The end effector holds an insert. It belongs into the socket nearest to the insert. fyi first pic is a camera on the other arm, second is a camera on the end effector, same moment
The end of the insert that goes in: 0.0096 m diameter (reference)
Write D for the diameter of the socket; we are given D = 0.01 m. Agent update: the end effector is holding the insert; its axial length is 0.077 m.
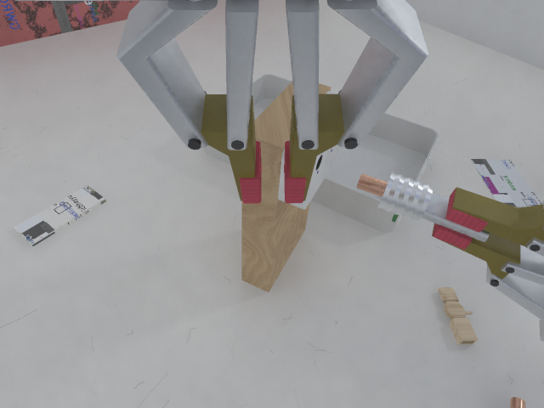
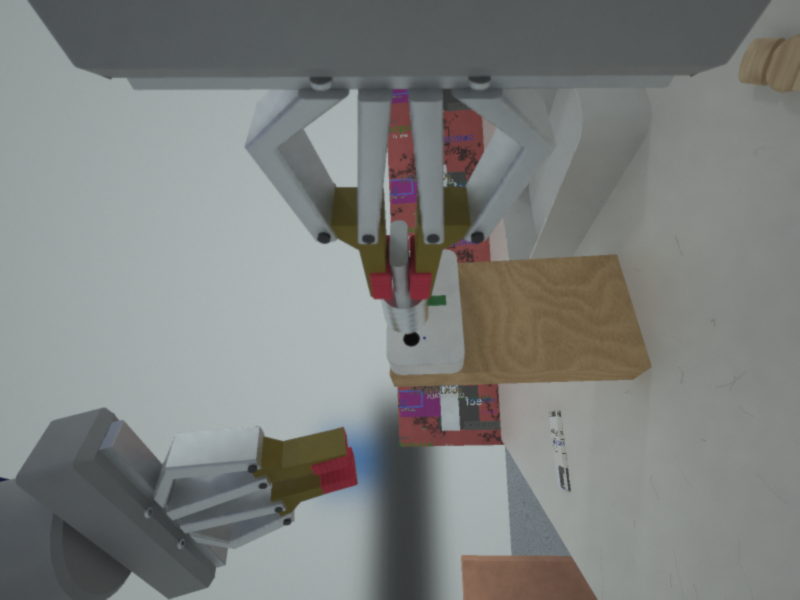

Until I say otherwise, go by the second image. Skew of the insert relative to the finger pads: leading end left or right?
right

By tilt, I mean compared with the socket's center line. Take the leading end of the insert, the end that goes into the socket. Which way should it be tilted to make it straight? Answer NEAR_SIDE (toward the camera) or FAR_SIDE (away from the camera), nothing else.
FAR_SIDE

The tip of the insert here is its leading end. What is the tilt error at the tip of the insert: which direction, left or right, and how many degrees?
Left, 2°

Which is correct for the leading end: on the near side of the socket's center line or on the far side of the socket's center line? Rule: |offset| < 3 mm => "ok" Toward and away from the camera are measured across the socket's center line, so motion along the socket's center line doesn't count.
near side

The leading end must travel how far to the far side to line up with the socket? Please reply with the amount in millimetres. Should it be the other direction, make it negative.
4

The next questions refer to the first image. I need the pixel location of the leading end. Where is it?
(359, 180)

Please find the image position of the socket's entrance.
(319, 162)

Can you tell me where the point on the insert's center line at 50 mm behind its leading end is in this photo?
(440, 209)

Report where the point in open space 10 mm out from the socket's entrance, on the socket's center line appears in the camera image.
(333, 167)

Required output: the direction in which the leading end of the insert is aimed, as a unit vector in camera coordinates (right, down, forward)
[-0.91, -0.36, 0.23]

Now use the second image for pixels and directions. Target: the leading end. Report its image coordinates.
(407, 326)

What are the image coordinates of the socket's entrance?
(411, 338)

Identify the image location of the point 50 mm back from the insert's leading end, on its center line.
(402, 278)

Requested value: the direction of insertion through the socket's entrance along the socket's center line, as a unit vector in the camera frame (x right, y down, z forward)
[0.10, 0.46, 0.88]

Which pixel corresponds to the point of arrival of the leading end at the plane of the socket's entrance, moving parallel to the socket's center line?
(411, 344)

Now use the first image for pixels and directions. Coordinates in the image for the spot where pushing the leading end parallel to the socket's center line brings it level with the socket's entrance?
(317, 165)

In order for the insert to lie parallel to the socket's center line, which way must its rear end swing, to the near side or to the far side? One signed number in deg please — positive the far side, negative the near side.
-3

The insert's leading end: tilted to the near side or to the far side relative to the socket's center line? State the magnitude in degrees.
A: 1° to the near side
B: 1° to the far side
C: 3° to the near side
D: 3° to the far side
C
